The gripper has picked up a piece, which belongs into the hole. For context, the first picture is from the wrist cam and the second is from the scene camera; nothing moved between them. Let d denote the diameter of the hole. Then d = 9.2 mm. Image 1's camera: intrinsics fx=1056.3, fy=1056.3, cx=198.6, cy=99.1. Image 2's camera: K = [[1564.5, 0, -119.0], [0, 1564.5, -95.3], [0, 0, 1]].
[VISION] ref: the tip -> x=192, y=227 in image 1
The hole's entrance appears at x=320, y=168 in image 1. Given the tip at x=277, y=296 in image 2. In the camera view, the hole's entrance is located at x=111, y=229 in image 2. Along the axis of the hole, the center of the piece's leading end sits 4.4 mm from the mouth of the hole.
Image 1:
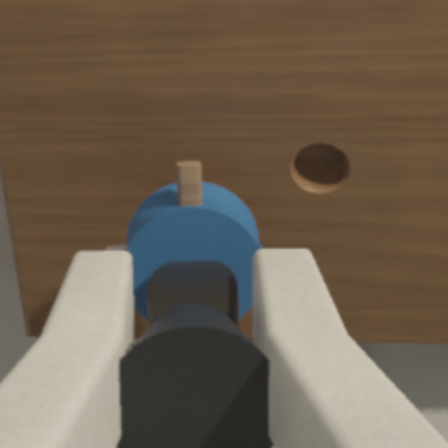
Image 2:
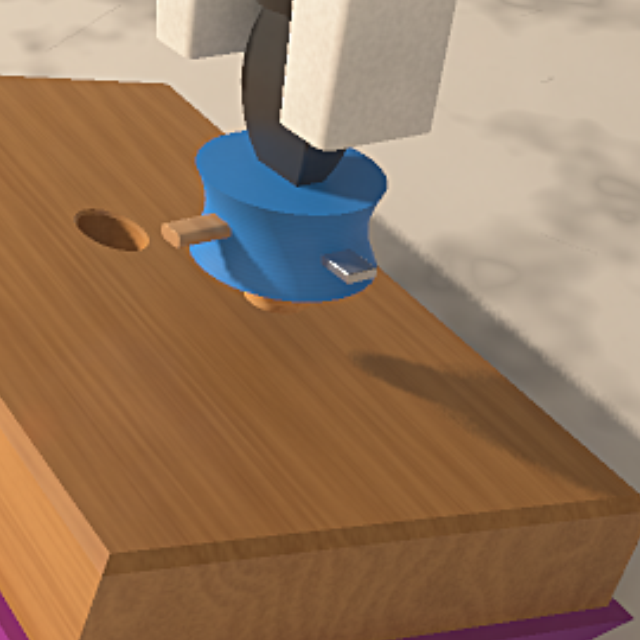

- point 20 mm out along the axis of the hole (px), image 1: x=323, y=239
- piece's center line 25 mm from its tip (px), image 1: x=193, y=297
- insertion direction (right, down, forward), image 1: [0.08, -0.49, 0.87]
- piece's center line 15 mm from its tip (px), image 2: x=288, y=185
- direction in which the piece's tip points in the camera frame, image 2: [-0.02, 0.95, 0.30]
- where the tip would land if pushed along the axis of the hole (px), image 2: x=265, y=327
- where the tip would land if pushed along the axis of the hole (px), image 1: x=194, y=212
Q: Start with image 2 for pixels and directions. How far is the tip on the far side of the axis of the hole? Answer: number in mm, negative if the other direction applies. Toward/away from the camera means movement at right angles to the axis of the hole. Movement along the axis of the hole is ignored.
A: -10
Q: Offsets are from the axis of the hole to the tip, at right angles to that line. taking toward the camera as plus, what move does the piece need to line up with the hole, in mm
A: -10 mm
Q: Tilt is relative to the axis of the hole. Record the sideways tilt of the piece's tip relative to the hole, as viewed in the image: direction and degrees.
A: Right, 12°
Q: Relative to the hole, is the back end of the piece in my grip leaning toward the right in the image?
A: No
